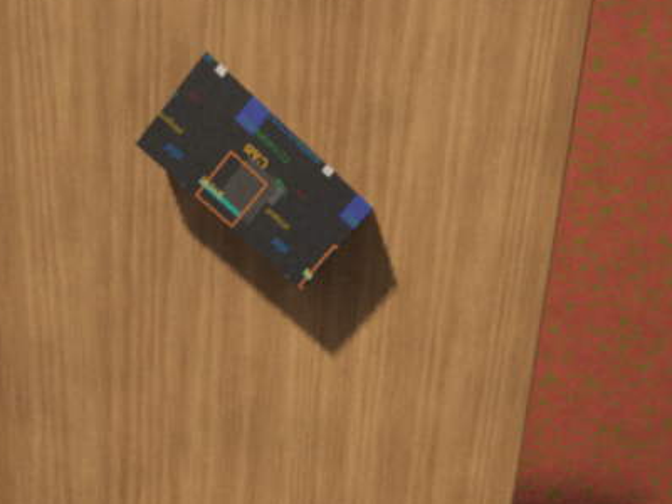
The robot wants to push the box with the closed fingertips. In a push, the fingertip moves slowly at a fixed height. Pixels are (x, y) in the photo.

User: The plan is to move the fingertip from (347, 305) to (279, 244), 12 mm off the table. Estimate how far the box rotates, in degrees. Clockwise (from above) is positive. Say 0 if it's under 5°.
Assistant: 16
